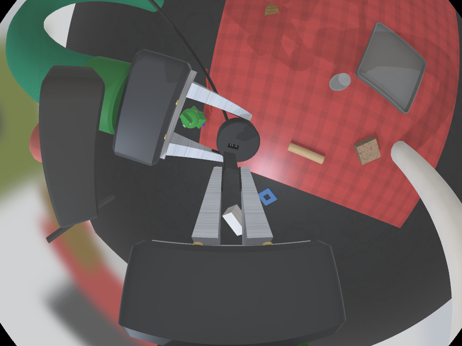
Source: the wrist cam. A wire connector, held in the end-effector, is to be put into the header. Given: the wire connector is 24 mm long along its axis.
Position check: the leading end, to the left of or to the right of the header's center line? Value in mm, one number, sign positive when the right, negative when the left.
-5

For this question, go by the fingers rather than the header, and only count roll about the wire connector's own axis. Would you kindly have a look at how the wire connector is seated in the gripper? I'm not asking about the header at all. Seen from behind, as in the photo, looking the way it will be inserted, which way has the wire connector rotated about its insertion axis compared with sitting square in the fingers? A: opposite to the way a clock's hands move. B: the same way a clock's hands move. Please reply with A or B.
B

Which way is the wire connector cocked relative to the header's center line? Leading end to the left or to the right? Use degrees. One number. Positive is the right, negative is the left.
-2

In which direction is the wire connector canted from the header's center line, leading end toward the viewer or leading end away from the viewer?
Toward

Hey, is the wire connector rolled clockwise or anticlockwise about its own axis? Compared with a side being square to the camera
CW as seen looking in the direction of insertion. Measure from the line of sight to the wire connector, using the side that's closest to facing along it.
Clockwise

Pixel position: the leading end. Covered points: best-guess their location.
[229, 154]

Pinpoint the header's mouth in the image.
[233, 146]

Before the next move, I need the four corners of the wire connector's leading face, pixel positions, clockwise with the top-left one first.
[224, 151], [235, 153], [233, 157], [222, 154]

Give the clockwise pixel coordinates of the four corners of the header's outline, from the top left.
[228, 142], [239, 145], [238, 149], [227, 147]

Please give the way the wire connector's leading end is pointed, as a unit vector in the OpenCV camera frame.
[-0.09, -0.66, 0.75]

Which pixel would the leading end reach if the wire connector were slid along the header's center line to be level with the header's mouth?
[228, 147]
